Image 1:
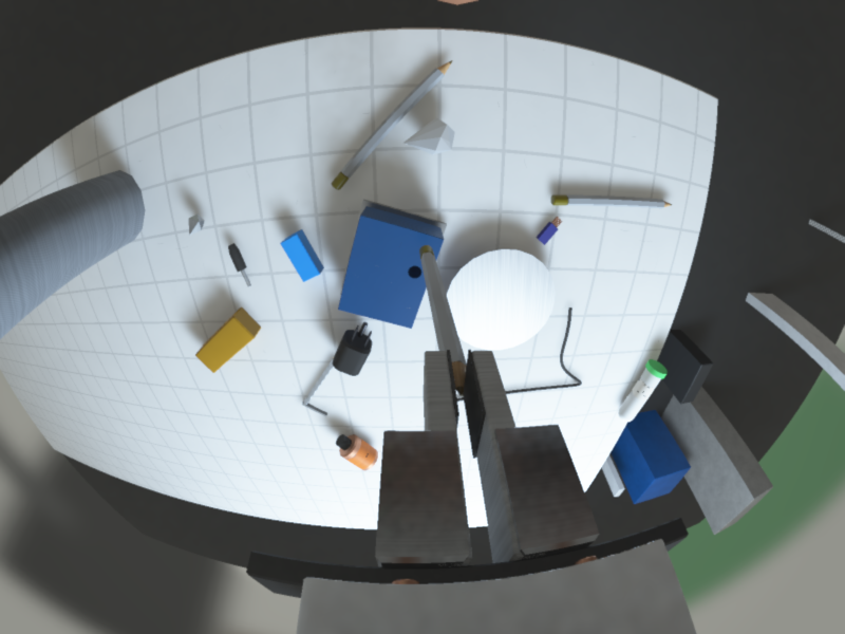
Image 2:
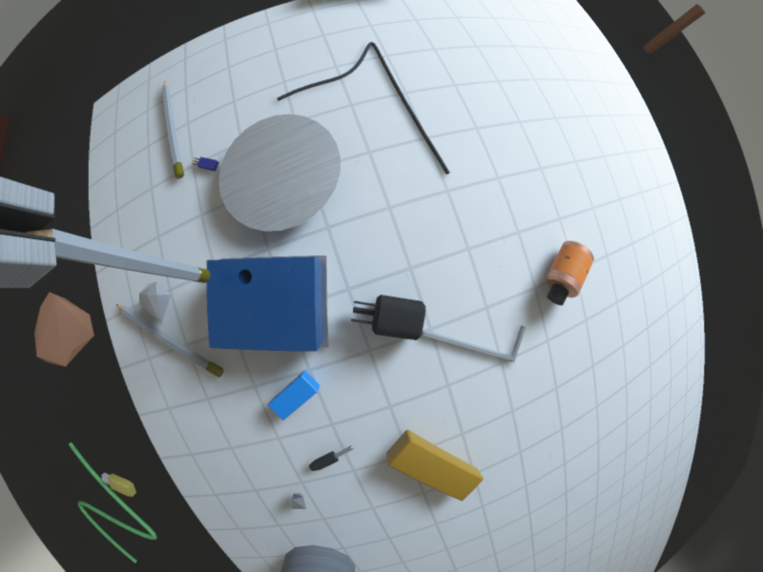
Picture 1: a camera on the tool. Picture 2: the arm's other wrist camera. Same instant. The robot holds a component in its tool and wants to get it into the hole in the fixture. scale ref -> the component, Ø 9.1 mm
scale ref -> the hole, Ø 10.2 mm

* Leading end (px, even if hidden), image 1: (425, 250)
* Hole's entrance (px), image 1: (414, 272)
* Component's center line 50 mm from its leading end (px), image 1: (434, 283)
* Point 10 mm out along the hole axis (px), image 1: (414, 277)
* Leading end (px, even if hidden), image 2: (204, 276)
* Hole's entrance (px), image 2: (244, 276)
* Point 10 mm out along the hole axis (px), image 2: (239, 276)
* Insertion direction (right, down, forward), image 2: [-0.07, 0.00, 1.00]
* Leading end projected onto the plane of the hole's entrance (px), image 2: (215, 276)
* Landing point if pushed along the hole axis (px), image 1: (425, 244)
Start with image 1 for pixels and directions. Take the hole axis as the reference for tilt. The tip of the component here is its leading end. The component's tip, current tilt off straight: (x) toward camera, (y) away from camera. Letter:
x
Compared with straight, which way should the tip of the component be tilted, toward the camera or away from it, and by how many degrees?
Away from the camera, 2°
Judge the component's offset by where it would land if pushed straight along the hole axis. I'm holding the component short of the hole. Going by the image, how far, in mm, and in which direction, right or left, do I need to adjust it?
8 mm, left
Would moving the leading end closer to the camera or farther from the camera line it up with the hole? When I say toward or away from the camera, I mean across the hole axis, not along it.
Farther
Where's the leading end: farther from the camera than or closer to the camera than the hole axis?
Closer
